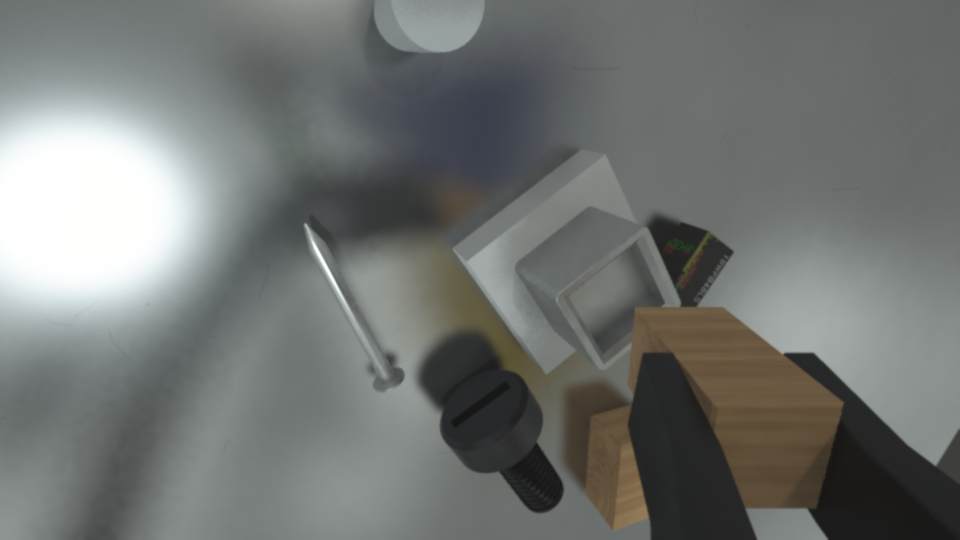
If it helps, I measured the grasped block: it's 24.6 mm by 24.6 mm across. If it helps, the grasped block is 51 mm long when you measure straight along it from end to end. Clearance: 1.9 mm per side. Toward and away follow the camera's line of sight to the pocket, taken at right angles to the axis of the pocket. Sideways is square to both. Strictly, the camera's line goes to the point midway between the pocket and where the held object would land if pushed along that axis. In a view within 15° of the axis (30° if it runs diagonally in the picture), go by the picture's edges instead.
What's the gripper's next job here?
Tilt the grasped block's back end 9.2° up in the image and 19.3° away from the camera, pivoting on its tip. Roll it 33.1° counterclockwise, as seen from its back end. Move the grasped block 3 mm up in the image and 3 mm towards the camera. Then push it straight in.

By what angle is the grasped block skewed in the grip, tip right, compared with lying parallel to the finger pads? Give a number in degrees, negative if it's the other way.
0.0

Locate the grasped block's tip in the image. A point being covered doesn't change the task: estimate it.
[672, 345]

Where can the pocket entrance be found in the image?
[622, 302]

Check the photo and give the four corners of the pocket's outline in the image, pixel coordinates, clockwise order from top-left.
[571, 298], [640, 243], [669, 305], [606, 357]

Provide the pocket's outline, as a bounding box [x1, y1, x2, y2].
[571, 243, 669, 357]

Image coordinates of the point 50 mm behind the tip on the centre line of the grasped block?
[766, 457]

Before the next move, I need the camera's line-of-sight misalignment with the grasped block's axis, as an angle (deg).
32.6°

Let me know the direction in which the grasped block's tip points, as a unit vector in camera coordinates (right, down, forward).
[0.00, -0.31, 0.95]

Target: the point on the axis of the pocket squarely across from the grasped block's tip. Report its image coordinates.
[672, 333]

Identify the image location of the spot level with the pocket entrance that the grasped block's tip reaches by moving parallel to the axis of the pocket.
[623, 313]

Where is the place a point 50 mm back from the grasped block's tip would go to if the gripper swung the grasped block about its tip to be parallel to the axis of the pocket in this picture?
[844, 457]

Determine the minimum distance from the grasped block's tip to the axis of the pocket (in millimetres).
4 mm
